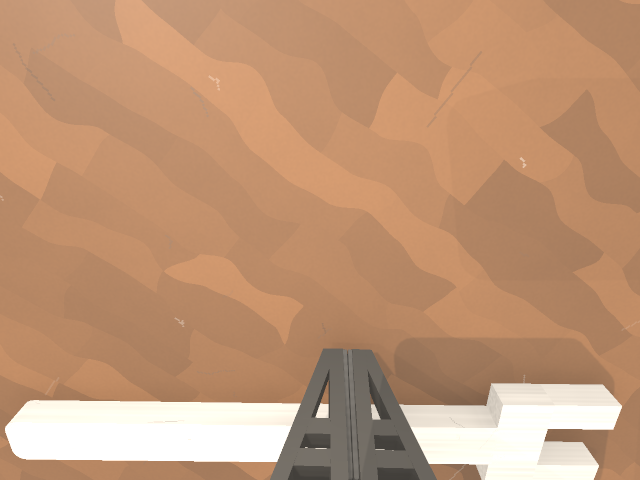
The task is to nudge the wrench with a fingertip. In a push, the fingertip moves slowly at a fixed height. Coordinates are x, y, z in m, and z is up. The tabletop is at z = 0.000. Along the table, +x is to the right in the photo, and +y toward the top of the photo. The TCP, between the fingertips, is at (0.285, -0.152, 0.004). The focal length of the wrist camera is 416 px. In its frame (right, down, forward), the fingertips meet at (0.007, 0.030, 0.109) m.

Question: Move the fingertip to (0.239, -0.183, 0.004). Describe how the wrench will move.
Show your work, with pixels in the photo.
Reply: The push goes from (346, 354) to (187, 441).
In the photo, it goes mostly left.
The center of mass is at (336, 433).
The push's line passes above the center of mass.
Pushing left, above the center of mass, turns it counterclockwise.
Answer: It slides, and turns counterclockwise by about 10° (seen from above).

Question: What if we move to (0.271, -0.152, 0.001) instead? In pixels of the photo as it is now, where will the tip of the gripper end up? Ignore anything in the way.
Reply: (292, 348)
